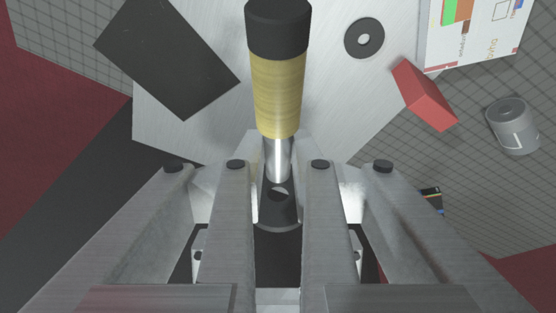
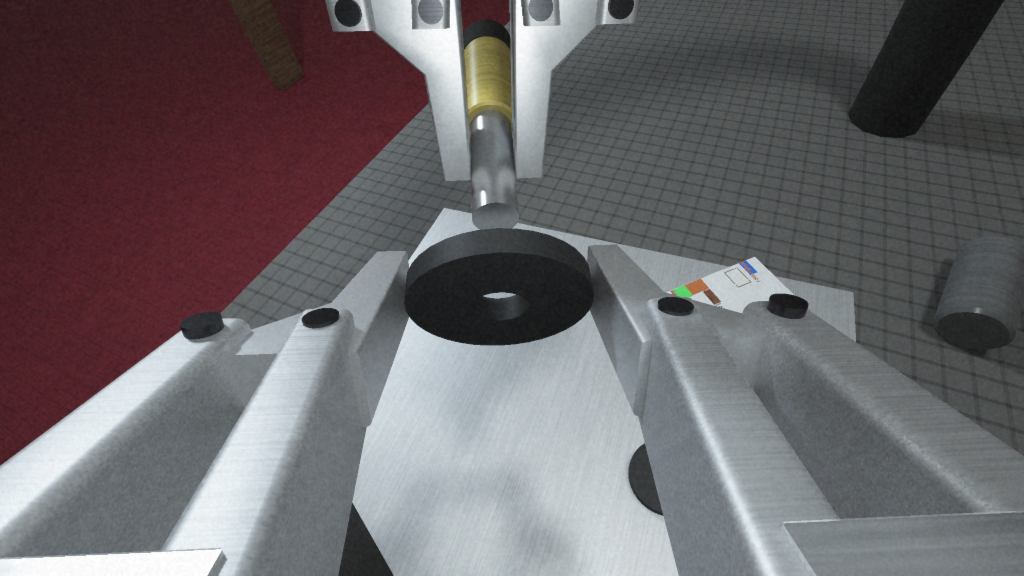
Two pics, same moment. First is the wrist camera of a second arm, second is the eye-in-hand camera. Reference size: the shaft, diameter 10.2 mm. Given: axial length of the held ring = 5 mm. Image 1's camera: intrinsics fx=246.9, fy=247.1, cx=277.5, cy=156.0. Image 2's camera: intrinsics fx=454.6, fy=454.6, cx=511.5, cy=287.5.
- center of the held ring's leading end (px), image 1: [277, 191]
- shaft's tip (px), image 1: [277, 172]
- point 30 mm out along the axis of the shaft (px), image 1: [277, 203]
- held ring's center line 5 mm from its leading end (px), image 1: [277, 196]
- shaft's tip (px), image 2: [495, 218]
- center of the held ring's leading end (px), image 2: [499, 284]
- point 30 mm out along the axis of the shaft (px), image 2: [502, 346]
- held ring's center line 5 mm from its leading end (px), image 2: [500, 306]
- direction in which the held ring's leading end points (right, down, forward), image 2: [-0.05, -0.85, 0.52]
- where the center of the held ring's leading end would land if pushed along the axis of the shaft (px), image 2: [495, 218]
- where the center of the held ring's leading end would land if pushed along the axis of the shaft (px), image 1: [277, 172]

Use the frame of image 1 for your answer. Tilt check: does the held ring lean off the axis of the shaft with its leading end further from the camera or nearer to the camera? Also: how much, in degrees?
0°

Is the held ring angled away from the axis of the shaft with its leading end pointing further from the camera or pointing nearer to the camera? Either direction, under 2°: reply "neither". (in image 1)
neither

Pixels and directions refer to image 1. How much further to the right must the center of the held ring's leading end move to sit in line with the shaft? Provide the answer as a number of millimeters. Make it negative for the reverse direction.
0.0
